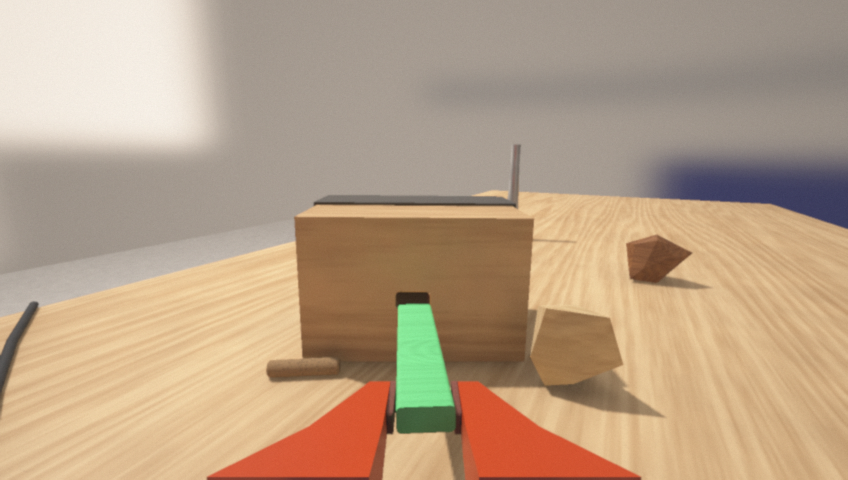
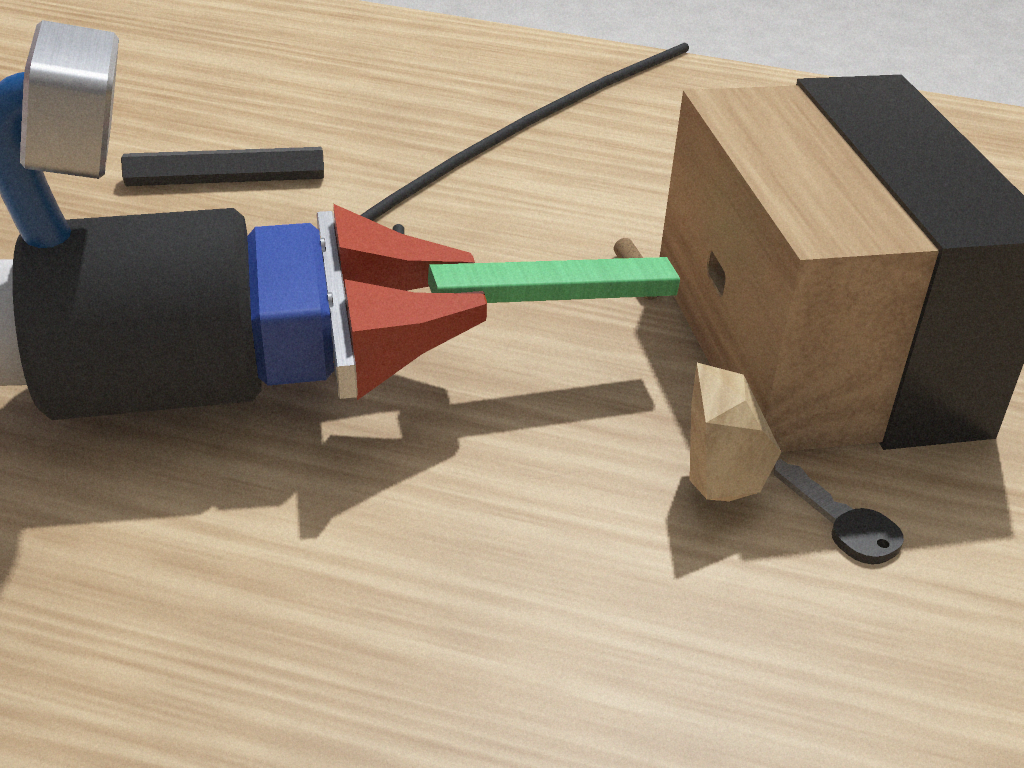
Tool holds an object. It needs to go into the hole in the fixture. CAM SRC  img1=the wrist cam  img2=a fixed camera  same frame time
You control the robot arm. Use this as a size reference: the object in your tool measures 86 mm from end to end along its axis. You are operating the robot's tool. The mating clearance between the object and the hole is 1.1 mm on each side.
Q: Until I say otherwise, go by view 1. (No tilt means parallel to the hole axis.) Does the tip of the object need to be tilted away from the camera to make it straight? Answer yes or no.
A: no
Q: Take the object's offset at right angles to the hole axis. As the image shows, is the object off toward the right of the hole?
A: Yes
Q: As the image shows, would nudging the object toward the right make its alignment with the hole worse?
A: Yes
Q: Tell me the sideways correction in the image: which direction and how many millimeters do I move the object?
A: Left, 1.0 mm
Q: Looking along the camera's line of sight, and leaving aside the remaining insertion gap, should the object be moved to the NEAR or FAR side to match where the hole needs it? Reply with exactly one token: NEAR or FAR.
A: FAR
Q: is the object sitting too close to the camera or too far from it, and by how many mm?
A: too close to the camera, 0.9 mm
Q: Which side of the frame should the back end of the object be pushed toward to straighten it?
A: Left
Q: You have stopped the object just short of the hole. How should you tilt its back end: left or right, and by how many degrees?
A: Left, 2.2°
